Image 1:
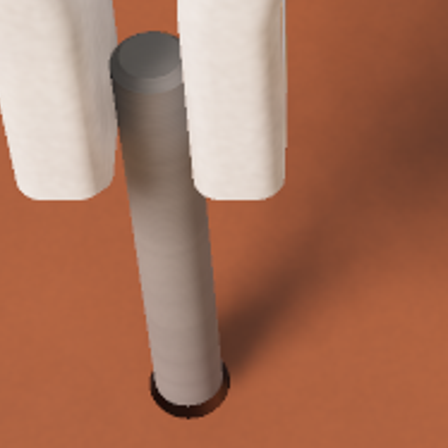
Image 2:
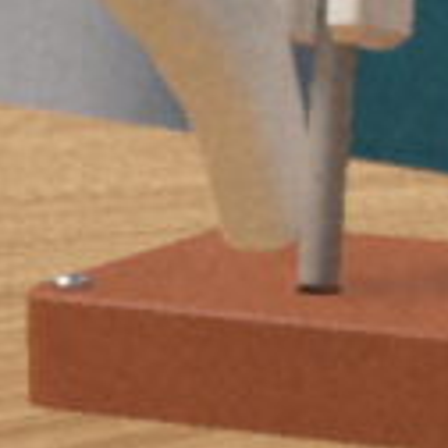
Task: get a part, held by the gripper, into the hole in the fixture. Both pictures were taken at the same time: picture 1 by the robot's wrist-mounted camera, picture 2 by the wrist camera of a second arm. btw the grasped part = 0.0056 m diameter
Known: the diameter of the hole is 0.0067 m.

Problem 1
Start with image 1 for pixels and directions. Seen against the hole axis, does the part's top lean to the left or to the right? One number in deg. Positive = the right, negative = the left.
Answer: 0
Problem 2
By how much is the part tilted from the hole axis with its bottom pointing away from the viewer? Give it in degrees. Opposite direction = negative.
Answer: -6
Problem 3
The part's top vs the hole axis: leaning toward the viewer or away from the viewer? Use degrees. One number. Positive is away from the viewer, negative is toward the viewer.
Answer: 6
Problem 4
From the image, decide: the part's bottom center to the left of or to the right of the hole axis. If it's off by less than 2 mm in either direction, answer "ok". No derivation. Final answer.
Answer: ok
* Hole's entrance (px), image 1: (189,382)
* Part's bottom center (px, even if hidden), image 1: (189,381)
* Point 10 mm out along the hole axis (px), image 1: (183,327)
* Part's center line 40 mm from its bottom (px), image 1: (151,63)
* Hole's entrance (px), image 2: (318,290)
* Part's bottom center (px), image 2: (318,288)
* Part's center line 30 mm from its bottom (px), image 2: (333,70)
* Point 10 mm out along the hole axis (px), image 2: (320,218)
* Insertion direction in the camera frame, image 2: [-0.06, 0.98, 0.16]
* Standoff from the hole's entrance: 0.3 mm
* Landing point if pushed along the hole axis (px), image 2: (318,290)
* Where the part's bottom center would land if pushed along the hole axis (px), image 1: (189,383)
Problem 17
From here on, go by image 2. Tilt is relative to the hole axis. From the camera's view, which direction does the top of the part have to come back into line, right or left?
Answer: Left
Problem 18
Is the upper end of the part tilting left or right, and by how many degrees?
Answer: Right, 2 degrees
